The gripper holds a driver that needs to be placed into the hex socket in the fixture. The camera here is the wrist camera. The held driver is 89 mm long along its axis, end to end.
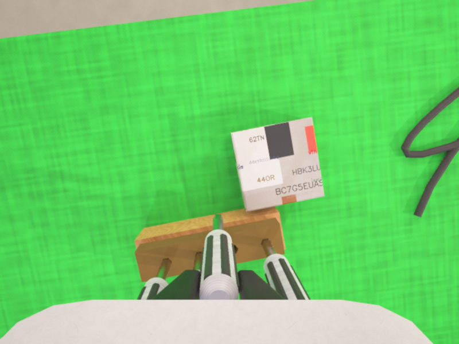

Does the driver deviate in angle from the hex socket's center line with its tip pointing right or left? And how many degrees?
0 degrees
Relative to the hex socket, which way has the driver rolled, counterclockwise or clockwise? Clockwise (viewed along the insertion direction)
clockwise
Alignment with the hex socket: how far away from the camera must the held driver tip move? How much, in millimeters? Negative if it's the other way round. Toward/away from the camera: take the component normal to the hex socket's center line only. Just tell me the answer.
+21.2
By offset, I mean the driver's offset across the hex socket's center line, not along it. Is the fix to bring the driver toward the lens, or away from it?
Away from the lens, 21.2 mm.
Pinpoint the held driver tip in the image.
(218, 218)
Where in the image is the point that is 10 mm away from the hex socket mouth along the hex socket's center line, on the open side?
(234, 256)
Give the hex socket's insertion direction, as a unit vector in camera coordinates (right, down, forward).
[-0.04, -0.13, 0.99]
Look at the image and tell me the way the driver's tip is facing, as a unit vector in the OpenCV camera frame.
[-0.04, -0.14, 0.99]
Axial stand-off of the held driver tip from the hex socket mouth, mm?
2.1 mm
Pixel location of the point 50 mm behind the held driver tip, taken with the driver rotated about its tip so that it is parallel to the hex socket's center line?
(218, 250)
